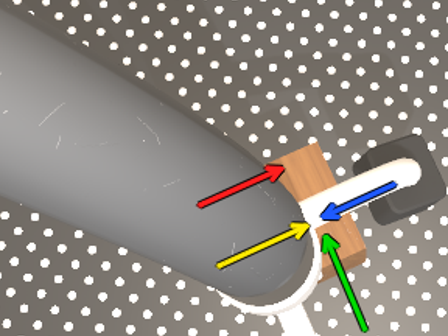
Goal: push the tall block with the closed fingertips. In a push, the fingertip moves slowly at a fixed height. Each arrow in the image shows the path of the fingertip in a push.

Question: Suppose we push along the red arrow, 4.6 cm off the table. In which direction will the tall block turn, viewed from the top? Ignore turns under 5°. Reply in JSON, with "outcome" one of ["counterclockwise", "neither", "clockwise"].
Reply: {"outcome": "clockwise"}
